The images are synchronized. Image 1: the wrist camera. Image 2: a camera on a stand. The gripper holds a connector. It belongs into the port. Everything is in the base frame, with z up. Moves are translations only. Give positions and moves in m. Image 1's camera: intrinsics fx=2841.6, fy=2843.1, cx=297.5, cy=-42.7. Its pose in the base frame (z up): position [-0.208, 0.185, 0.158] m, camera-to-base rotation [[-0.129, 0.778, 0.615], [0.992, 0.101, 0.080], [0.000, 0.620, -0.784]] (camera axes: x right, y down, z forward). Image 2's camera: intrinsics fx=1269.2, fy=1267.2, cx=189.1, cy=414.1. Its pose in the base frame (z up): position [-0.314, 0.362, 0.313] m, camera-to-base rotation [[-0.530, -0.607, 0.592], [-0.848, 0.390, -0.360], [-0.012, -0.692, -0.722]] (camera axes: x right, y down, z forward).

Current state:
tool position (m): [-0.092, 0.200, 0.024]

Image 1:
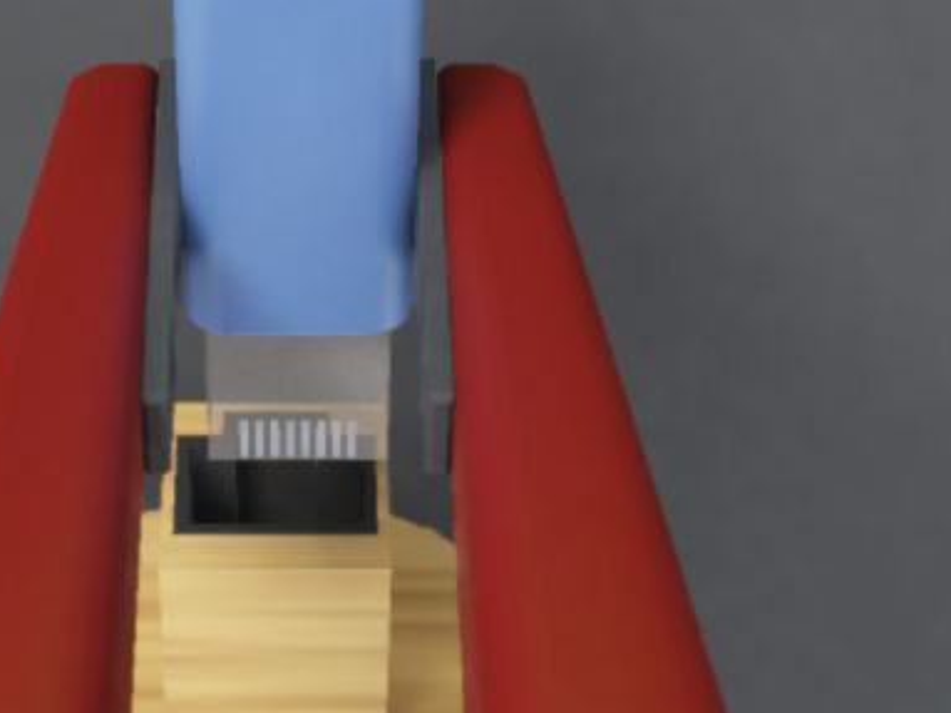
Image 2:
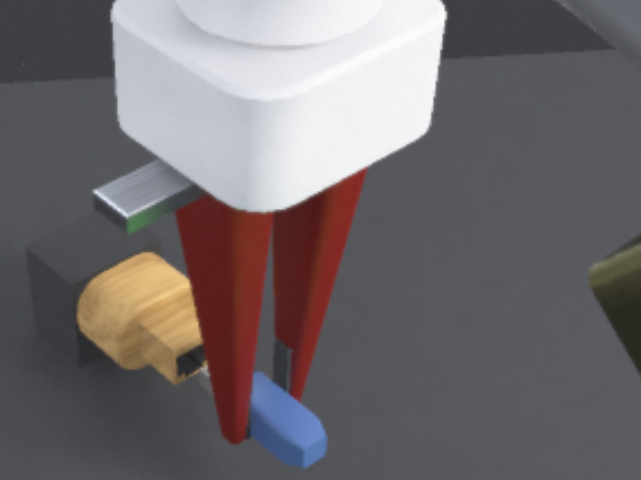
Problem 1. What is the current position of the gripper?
[-0.092, 0.200, 0.024]
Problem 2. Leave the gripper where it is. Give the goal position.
[-0.092, 0.200, 0.024]
